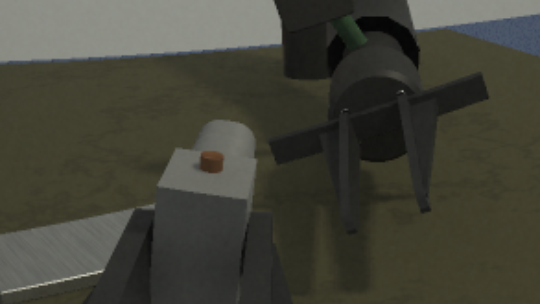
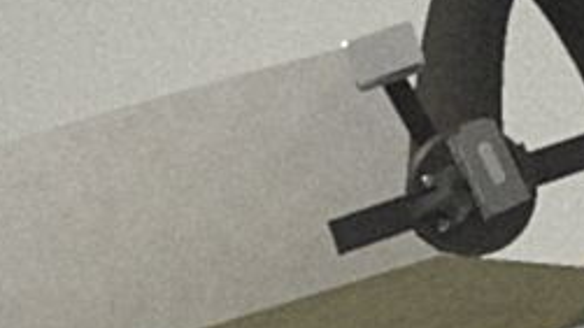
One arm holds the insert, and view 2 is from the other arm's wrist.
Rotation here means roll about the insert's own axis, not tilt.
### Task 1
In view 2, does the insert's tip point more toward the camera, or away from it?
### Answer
Toward

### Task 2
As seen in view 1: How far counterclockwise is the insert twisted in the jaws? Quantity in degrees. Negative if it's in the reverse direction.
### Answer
-6.5

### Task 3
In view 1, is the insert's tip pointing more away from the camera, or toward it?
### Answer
Away
